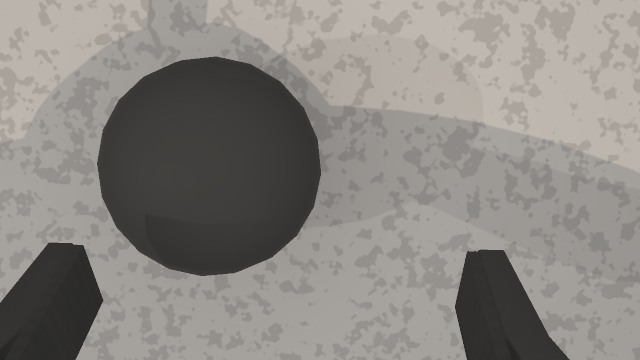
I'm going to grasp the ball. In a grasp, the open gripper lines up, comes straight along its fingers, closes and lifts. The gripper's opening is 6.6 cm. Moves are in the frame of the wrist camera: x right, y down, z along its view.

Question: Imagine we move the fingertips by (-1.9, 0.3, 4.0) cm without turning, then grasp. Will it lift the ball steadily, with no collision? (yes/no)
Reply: no

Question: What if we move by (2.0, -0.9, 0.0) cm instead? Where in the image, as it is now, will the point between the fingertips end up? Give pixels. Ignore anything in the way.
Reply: (387, 225)

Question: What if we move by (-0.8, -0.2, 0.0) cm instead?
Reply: (232, 266)
